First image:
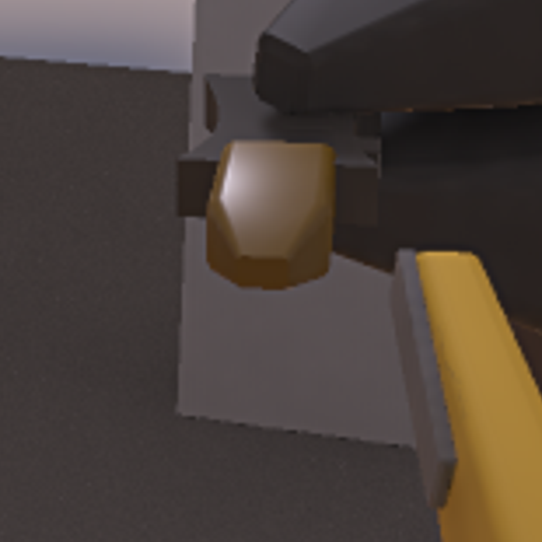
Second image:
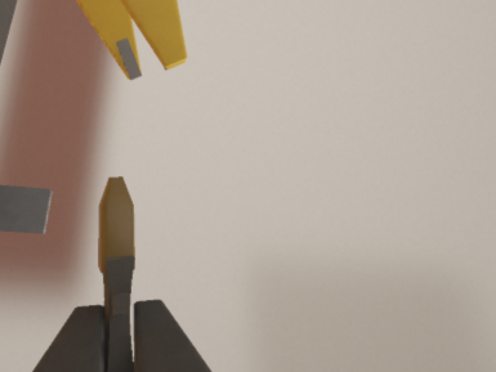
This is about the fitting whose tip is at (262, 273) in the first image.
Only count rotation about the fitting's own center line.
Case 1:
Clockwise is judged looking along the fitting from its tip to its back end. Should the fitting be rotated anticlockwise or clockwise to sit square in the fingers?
clockwise
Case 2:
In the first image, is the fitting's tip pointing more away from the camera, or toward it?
toward
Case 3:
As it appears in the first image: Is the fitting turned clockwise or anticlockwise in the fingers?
anticlockwise
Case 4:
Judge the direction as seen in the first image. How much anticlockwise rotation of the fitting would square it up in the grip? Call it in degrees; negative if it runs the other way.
-7.7
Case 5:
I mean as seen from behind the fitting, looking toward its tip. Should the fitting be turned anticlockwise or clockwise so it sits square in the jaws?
anticlockwise
